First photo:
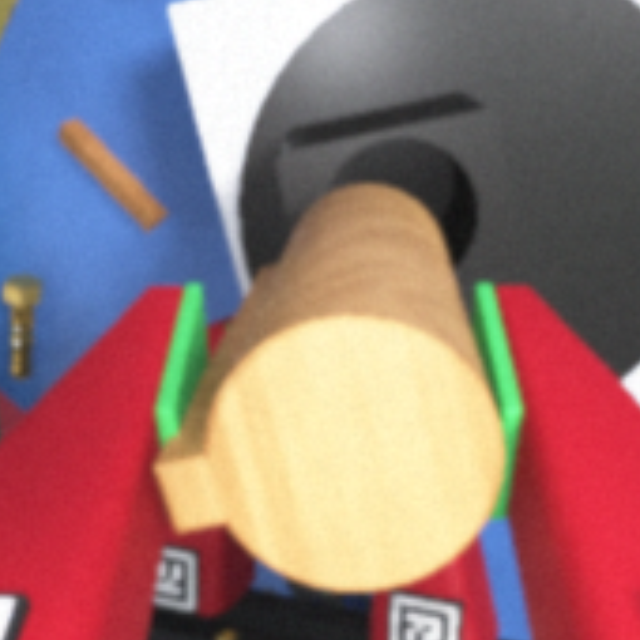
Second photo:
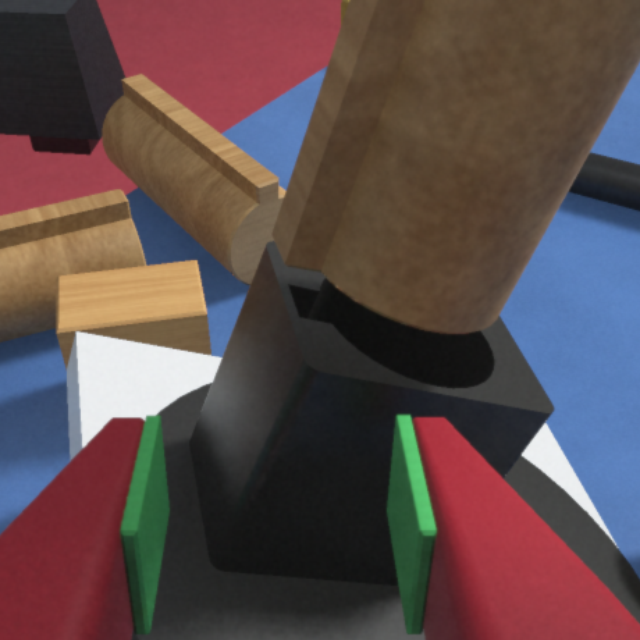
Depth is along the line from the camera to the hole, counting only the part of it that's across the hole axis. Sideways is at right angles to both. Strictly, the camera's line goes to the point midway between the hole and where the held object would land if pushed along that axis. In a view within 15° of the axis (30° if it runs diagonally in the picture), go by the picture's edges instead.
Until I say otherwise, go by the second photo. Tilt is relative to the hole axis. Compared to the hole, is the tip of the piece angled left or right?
Right.

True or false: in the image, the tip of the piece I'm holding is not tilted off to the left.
True

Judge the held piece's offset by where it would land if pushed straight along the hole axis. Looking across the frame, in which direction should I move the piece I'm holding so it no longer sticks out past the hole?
To the right.

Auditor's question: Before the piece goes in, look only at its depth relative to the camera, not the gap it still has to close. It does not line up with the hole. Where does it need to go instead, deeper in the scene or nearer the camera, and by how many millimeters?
Deeper in the scene, 9.1 mm

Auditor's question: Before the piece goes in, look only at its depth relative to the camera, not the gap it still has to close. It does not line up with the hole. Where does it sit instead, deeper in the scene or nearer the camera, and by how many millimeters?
Nearer the camera, 9.1 mm

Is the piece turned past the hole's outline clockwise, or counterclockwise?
counterclockwise

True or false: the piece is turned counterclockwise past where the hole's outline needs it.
True
